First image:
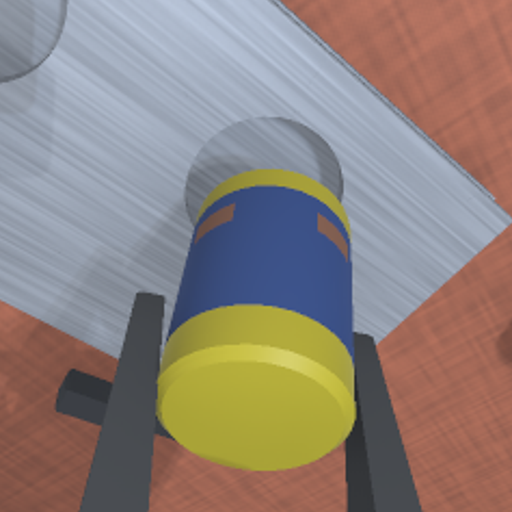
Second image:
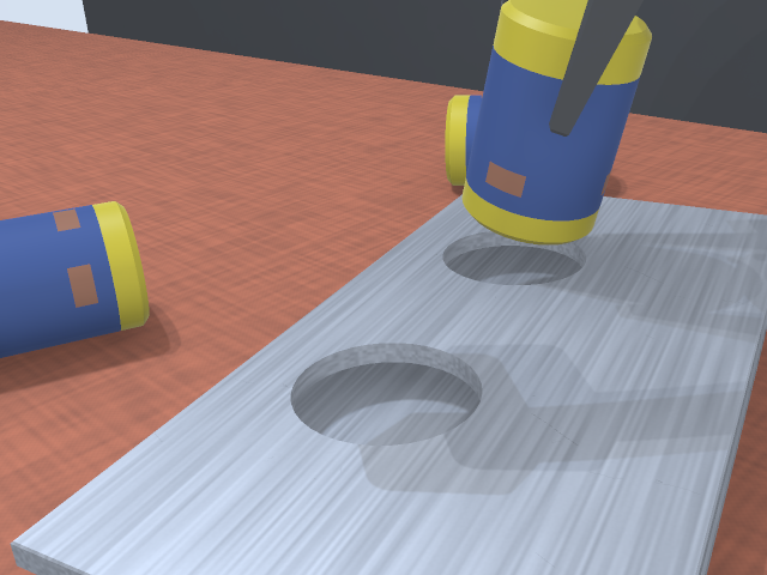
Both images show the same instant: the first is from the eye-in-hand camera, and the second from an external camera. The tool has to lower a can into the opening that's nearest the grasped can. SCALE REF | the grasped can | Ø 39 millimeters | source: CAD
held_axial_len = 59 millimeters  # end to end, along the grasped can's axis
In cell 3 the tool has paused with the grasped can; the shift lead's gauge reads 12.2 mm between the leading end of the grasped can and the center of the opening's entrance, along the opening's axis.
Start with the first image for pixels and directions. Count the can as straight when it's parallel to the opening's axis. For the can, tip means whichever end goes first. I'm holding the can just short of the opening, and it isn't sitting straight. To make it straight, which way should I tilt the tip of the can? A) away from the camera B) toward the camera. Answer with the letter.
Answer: A
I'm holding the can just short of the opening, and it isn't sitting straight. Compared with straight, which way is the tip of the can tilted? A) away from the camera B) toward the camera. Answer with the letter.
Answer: B
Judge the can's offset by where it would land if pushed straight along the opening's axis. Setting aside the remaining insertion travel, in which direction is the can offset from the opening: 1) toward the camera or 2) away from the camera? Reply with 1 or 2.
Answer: 2
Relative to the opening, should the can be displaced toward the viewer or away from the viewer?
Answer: Toward the viewer
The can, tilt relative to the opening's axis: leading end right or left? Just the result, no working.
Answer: right
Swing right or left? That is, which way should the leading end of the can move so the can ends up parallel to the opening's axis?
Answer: left
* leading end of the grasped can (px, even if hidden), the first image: (273, 232)
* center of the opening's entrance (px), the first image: (264, 196)
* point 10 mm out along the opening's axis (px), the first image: (268, 213)
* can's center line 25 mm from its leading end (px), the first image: (265, 299)
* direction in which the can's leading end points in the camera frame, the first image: [0.08, -0.73, 0.68]
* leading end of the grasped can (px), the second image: (526, 214)
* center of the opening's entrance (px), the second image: (513, 255)
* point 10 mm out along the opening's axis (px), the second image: (514, 224)
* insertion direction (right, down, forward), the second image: [0.04, 0.91, 0.42]
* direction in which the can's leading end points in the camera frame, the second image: [-0.13, 0.83, 0.54]
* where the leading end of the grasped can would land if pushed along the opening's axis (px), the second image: (525, 252)
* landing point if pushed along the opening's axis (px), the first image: (268, 209)
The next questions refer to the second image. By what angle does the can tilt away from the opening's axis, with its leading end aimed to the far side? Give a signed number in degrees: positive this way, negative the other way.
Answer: 6
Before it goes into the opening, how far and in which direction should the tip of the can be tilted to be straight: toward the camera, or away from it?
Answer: 6° toward the camera
